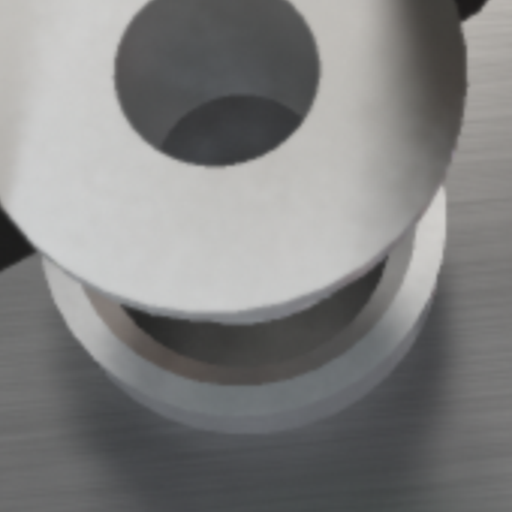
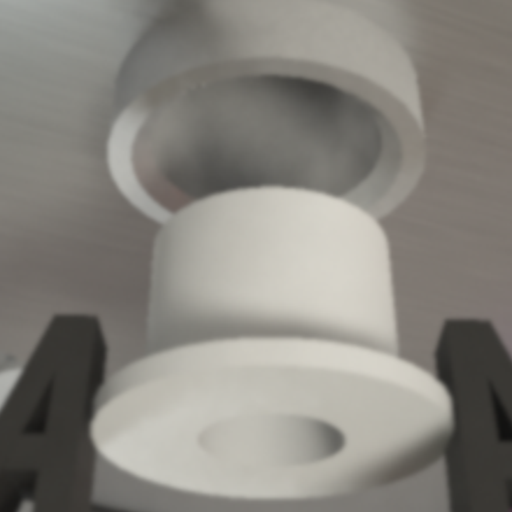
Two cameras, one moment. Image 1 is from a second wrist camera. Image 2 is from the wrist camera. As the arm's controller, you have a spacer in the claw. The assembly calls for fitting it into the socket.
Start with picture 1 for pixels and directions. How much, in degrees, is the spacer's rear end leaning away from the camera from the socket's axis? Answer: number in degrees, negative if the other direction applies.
0

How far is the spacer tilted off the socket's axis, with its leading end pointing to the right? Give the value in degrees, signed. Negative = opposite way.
0

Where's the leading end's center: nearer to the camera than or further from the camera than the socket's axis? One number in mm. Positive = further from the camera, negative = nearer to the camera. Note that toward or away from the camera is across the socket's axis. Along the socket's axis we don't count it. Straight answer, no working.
0
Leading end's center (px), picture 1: (240, 174)
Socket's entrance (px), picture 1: (242, 215)
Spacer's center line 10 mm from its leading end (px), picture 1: (228, 118)
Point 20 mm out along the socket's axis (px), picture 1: (219, 113)
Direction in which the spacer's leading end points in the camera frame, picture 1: [0.00, 0.26, 0.97]
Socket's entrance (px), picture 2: (265, 164)
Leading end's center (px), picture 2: (270, 254)
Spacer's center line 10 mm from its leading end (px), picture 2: (271, 357)
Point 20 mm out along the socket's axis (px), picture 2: (266, 357)
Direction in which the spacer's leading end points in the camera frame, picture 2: [0.02, -0.79, 0.62]
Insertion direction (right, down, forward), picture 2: [0.02, -0.79, 0.61]
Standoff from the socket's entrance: 10 mm
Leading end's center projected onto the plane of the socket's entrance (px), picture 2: (269, 167)
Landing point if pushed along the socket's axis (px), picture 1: (250, 218)
